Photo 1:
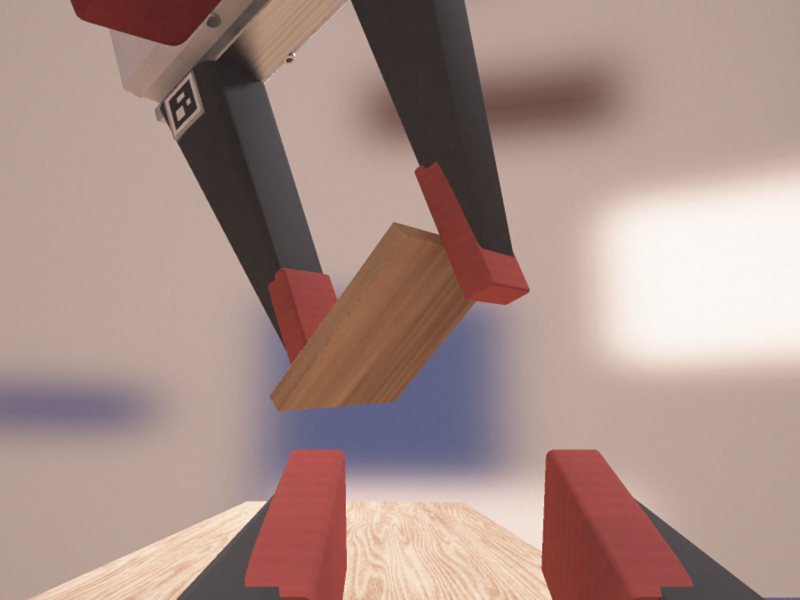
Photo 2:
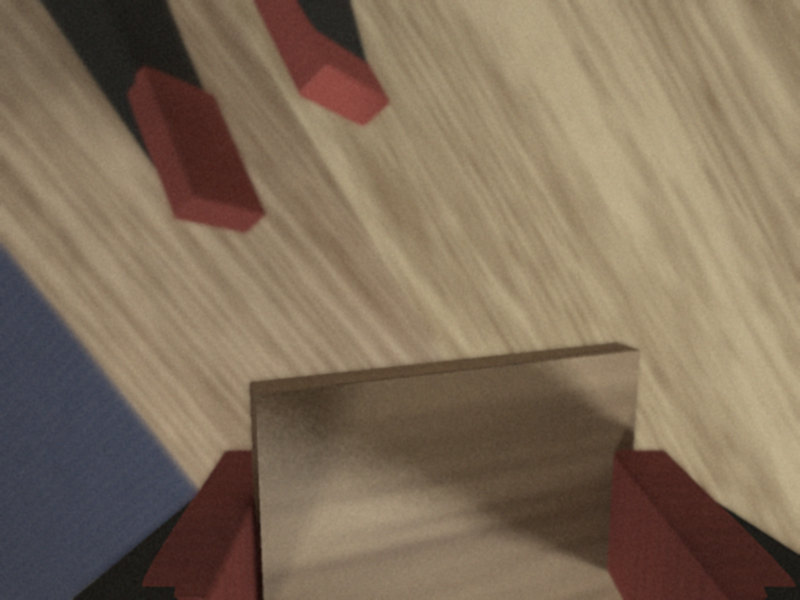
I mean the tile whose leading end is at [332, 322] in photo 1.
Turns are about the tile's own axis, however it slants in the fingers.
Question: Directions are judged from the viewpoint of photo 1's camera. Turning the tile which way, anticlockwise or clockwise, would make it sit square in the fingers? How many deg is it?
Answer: 21 degrees clockwise
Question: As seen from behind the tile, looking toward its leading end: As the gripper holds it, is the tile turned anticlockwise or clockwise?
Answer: clockwise
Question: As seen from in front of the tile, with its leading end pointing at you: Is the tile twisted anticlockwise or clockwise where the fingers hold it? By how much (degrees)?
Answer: 21 degrees anticlockwise
